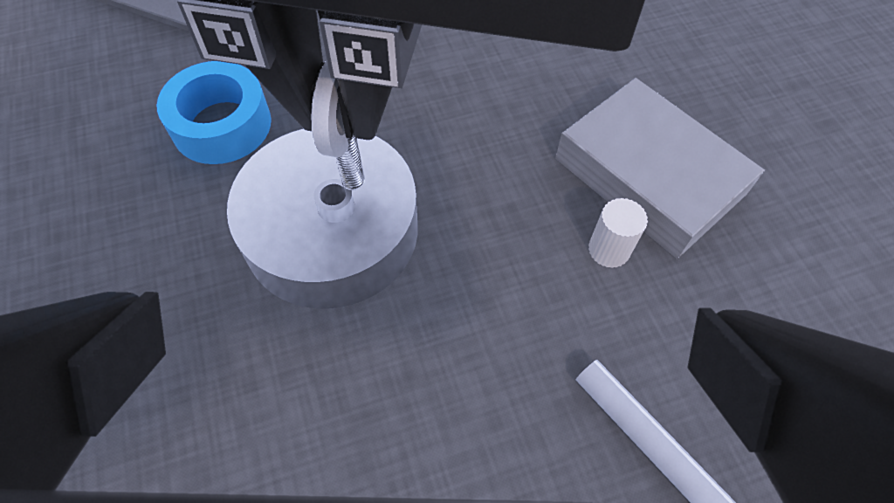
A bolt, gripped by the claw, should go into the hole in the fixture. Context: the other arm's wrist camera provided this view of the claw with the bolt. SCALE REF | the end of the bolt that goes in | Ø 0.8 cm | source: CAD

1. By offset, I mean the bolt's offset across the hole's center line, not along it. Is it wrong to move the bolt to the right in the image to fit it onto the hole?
Yes
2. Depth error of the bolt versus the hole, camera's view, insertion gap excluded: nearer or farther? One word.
farther
